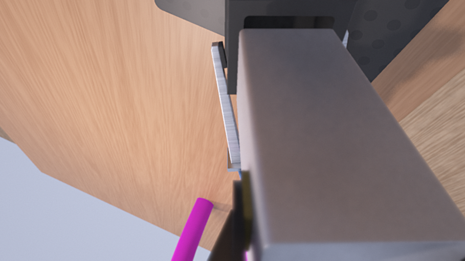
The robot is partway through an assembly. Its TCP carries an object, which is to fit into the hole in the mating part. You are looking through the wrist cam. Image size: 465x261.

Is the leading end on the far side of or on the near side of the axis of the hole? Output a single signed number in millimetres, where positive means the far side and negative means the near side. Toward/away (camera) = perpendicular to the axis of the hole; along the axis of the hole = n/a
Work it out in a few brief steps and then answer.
Leading end at [280, 69], hole at [282, 54]
Gap along the axis ≈ 11.4 mm
Pushed straight in, it lands at [277, 54]
Its miss has a component of 1.5 px to the near side
Scale that way ≈ 1.76 px/mm
Offset = 1.5 / 1.76 = 0.9 mm
So: -0.9
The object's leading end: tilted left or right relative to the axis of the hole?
Left
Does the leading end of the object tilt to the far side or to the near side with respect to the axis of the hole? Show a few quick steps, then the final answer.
If it were straight, the object would be seen about 39° from end-on
It's seen about 35° from end-on
Its tail end leans 39 - 35 = 4° to the near side, so its leading end points to the far side
So: Far side
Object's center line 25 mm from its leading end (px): [291, 106]
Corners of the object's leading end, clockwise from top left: [239, 28], [335, 28], [314, 102], [236, 102]
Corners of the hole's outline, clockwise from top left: [244, 15], [336, 16], [314, 86], [240, 85]
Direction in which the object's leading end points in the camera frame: [-0.01, -0.67, 0.75]
